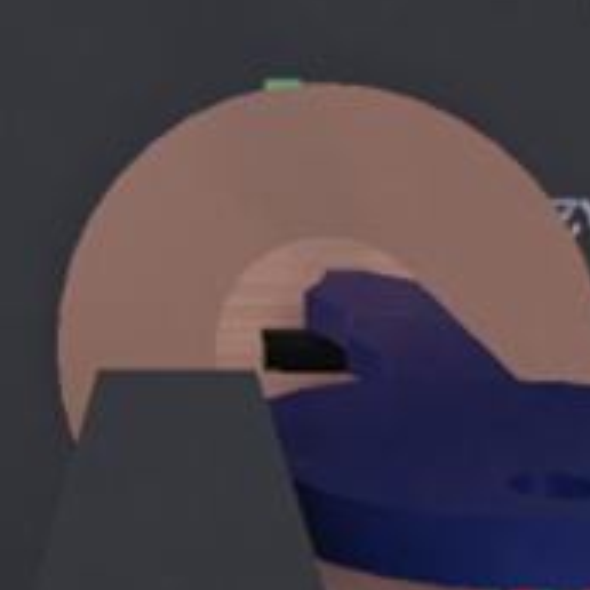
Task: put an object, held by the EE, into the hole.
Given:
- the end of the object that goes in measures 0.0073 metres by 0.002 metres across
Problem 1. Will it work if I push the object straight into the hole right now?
Not yet. Swing the object's rear end 3° left and 19° up in the image, pivoting on its leading end. Move the object 1 mm left and 4 mm down in the image. Then guide it straight in.
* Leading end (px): (343, 286)
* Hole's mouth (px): (330, 350)
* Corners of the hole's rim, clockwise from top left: (261, 326), (397, 327), (399, 373), (262, 373)
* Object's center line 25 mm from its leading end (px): (439, 393)
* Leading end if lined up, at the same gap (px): (331, 349)
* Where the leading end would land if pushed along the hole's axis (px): (342, 288)
